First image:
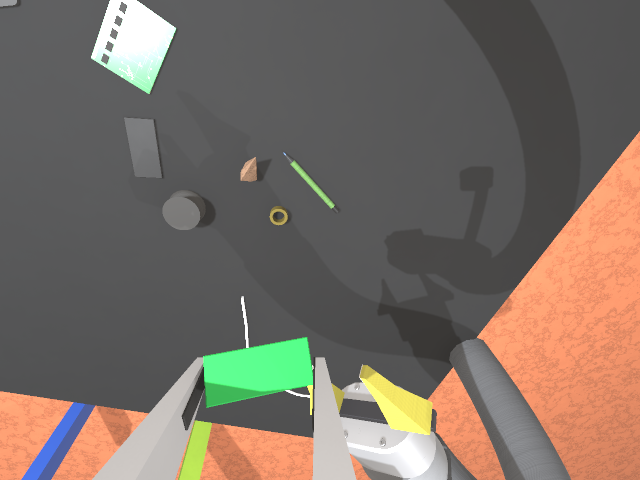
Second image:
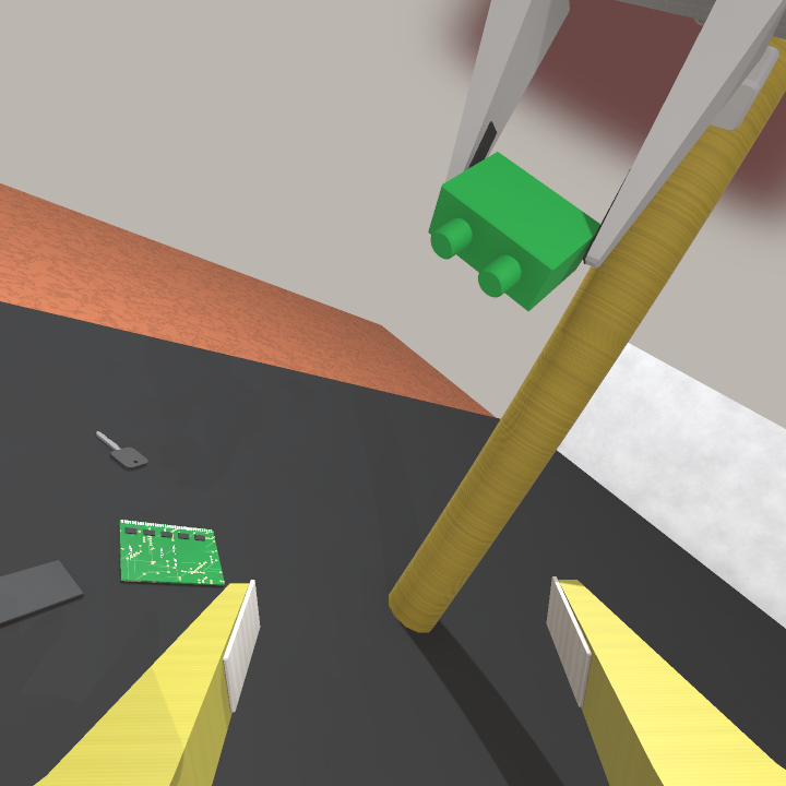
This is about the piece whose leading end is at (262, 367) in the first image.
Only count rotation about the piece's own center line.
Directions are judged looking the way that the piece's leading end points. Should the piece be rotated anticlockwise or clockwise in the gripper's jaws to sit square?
clockwise
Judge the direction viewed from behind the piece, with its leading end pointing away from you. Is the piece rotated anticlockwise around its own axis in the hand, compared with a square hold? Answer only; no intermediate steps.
yes
